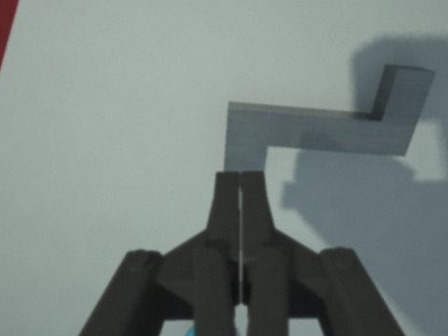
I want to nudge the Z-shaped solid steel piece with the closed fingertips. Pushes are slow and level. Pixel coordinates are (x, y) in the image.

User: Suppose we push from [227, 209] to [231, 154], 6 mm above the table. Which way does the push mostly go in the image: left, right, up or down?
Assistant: up

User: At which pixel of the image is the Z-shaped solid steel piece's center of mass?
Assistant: [317, 129]

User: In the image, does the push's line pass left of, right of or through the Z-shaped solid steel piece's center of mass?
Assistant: Left of it

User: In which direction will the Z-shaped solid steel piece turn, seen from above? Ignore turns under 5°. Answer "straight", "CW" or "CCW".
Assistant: CW
